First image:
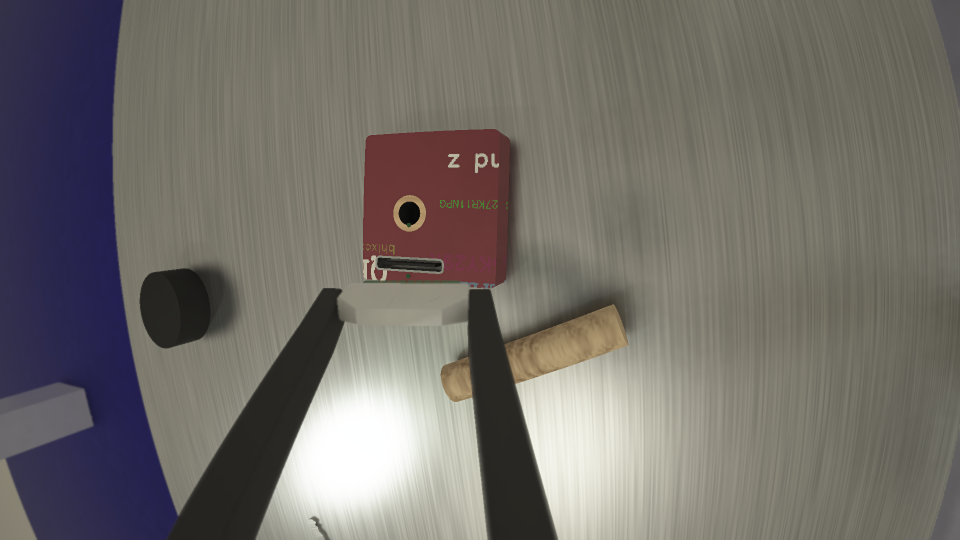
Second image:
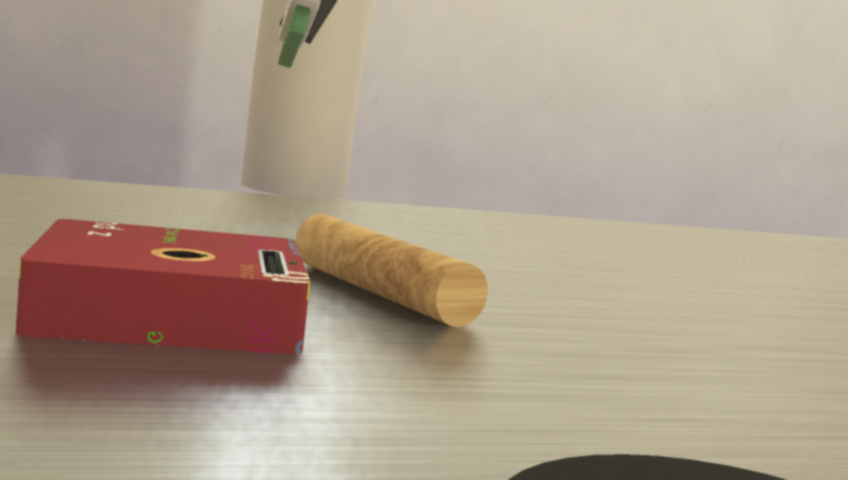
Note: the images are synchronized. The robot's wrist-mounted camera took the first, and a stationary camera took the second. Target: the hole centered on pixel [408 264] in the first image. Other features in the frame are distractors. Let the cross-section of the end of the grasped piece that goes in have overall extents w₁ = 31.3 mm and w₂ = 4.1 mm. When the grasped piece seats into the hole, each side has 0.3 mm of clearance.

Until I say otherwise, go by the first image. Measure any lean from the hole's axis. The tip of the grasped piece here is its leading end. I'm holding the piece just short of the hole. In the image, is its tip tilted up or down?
Up
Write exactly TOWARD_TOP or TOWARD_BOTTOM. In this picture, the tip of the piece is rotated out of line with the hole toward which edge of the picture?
TOWARD_TOP
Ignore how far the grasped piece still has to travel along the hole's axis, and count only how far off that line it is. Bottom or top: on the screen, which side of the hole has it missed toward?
bottom
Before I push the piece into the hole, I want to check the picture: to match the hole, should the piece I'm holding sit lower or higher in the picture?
higher
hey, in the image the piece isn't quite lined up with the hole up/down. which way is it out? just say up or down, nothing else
down
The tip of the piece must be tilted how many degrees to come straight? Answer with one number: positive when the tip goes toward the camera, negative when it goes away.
+14.7°
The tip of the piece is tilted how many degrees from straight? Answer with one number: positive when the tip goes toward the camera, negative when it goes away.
-14.7°
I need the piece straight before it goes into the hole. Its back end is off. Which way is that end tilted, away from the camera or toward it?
Toward the camera.
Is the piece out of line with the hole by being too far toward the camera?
Yes
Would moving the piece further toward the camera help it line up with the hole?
No
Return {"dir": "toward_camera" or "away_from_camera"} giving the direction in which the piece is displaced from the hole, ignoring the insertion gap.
{"dir": "toward_camera"}
